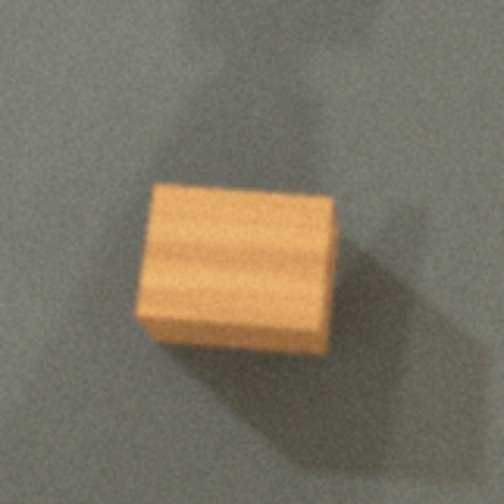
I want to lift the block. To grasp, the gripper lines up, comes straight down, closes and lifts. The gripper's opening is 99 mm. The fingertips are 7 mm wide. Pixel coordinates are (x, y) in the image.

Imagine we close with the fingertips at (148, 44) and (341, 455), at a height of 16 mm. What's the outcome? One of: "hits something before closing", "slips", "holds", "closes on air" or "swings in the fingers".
holds
